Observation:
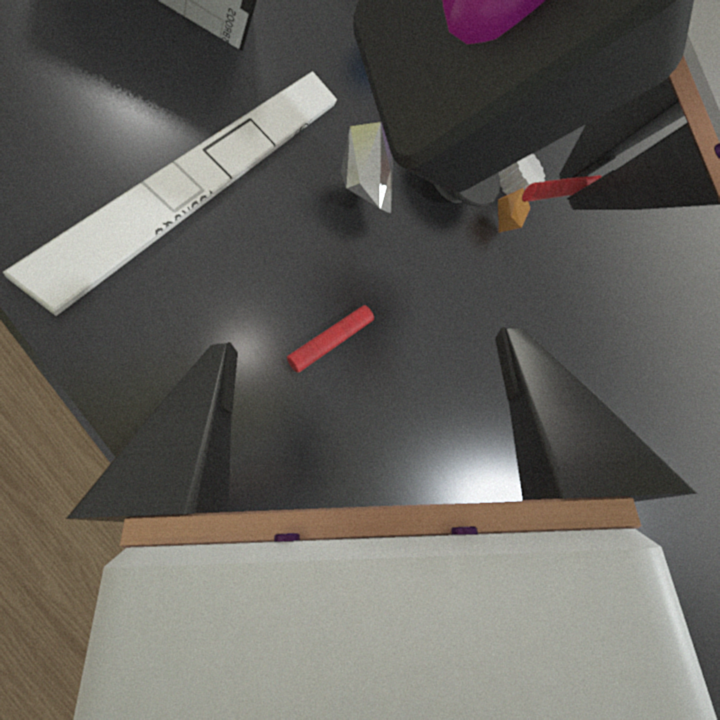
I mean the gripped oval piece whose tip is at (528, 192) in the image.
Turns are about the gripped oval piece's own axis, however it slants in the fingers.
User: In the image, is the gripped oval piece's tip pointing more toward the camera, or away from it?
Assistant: Toward

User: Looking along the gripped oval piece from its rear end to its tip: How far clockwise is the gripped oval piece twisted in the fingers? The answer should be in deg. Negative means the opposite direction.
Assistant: 21

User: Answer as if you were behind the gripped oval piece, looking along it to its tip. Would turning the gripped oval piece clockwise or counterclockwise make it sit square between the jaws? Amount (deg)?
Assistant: Counterclockwise, 21°

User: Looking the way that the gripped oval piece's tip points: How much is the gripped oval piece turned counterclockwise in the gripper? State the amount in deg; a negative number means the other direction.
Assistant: -21

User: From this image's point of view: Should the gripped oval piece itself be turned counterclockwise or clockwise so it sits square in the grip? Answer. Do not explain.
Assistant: Clockwise
